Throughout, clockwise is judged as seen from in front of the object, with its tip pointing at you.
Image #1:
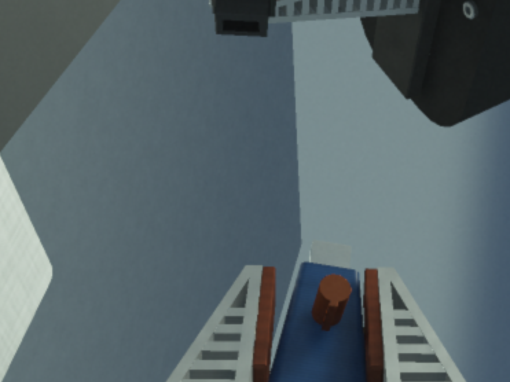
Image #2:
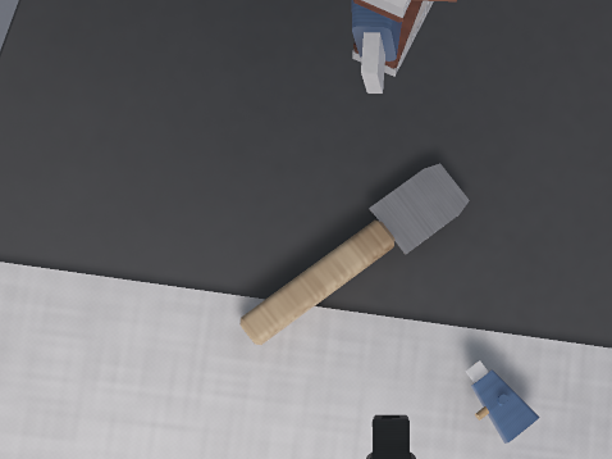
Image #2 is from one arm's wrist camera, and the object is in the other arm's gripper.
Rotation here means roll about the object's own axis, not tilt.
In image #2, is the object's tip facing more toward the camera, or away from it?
toward

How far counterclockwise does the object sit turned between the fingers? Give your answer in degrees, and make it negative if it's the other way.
9
